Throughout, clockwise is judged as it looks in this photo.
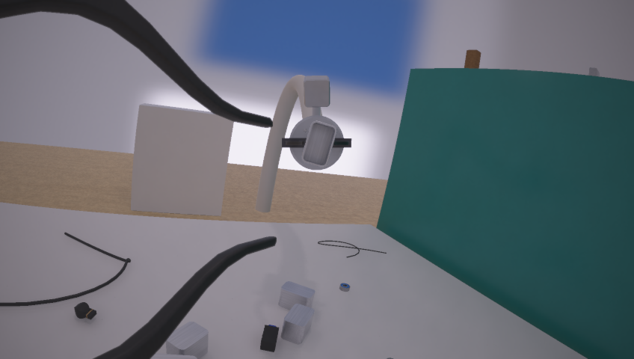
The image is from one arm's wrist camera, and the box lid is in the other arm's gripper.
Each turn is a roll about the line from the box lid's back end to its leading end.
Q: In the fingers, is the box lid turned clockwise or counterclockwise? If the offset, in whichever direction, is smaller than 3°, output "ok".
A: clockwise
